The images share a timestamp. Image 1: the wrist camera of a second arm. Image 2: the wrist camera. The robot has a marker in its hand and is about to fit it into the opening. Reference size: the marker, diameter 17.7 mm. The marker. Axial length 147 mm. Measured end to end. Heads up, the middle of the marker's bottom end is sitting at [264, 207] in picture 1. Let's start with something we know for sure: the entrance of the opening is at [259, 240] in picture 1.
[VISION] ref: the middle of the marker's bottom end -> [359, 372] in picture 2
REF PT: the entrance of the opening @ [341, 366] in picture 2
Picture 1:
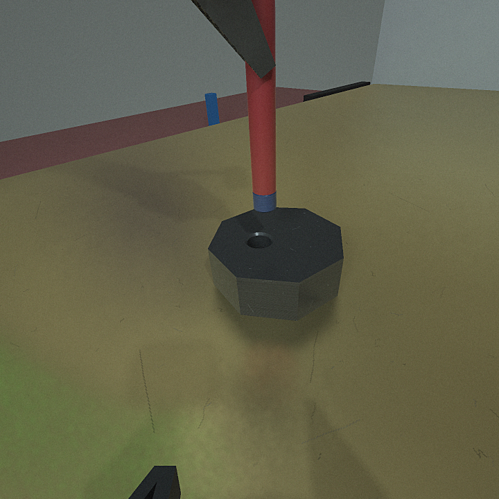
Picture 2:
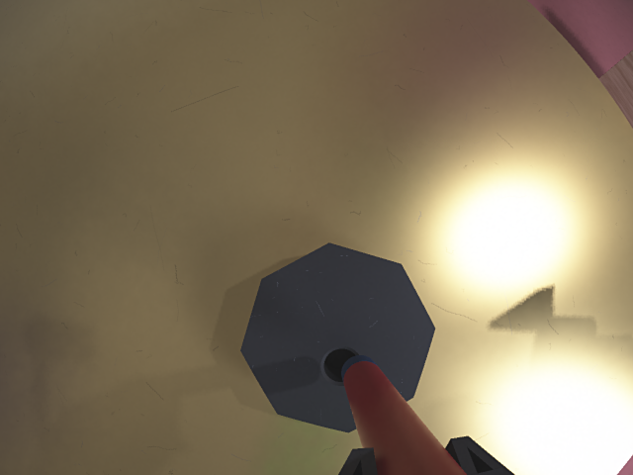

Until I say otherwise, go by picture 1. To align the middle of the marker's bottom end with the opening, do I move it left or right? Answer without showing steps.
Left
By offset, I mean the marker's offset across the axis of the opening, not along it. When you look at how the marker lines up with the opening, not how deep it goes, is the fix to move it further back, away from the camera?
Yes
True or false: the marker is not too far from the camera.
True
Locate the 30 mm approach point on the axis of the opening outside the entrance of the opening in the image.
[257, 208]
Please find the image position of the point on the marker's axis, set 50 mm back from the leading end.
[262, 141]
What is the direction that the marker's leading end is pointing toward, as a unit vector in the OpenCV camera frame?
[0.06, 0.81, 0.58]
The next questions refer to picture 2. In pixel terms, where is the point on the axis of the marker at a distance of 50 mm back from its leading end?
[377, 406]
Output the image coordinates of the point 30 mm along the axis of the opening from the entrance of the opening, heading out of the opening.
[346, 380]
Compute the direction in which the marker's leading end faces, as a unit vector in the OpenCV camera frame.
[0.00, 0.15, 0.99]
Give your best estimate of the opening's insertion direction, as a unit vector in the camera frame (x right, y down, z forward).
[0.00, 0.15, 0.99]
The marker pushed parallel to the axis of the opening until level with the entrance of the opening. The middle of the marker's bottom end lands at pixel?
[352, 358]
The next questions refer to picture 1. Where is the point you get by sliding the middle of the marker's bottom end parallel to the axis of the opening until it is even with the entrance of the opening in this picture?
[266, 243]
